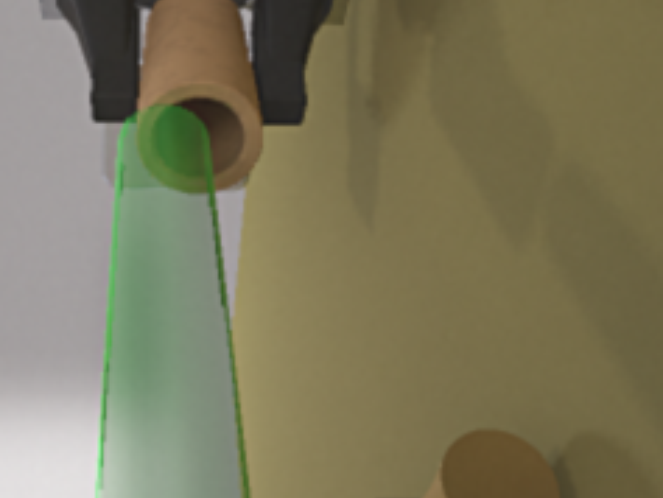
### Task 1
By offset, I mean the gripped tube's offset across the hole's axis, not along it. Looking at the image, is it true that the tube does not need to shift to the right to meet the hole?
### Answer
No
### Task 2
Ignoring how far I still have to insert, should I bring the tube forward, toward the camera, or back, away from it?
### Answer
I should bring it back.
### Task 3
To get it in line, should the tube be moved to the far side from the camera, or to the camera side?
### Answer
To the far side from the camera, 2.7 mm.
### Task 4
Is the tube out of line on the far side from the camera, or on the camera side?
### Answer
On the camera side, 2.7 mm.
